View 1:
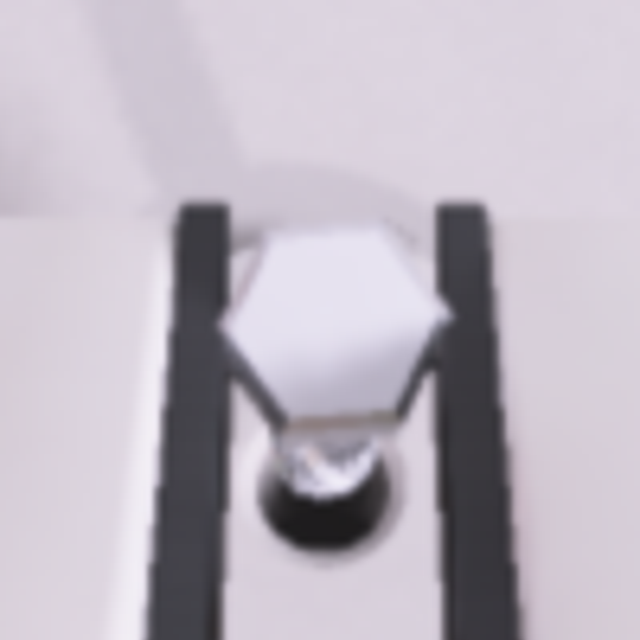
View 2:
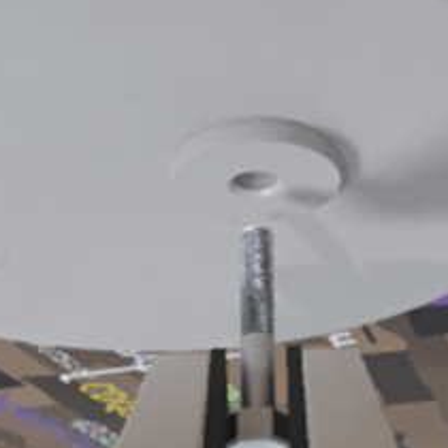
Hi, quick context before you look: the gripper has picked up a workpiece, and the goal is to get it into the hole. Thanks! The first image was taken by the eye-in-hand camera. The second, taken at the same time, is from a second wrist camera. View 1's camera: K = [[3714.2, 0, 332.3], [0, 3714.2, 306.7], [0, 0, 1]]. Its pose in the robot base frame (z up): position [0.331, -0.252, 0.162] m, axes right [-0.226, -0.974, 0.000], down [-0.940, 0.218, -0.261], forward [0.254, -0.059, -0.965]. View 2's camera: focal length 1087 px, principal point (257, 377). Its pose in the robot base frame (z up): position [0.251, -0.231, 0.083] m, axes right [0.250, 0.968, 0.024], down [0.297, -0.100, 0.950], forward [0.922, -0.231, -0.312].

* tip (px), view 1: (322, 444)
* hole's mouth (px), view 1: (323, 485)
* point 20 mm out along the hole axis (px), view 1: (321, 356)
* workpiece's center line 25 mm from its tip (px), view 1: (332, 332)
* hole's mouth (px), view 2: (255, 185)
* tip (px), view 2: (256, 234)
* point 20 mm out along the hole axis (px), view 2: (259, 345)
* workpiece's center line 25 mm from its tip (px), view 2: (258, 437)
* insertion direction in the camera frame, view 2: [-0.02, -0.95, 0.31]
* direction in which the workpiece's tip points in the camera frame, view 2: [-0.01, -0.92, 0.40]
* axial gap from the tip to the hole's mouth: 6 mm
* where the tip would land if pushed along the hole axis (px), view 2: (255, 185)
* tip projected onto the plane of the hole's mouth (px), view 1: (322, 480)
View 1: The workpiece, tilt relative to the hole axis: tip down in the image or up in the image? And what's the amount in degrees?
up, 5°
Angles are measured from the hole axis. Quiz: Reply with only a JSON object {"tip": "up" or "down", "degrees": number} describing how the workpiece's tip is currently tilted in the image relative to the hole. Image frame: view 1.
{"tip": "up", "degrees": 5}
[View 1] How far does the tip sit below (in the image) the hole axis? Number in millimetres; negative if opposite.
0
